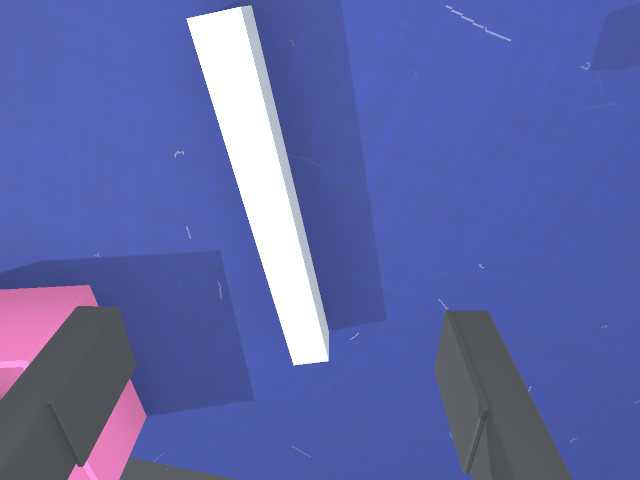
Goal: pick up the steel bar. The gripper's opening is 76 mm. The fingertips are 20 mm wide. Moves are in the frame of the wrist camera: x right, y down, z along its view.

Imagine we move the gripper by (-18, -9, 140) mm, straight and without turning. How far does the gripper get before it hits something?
About 128 mm
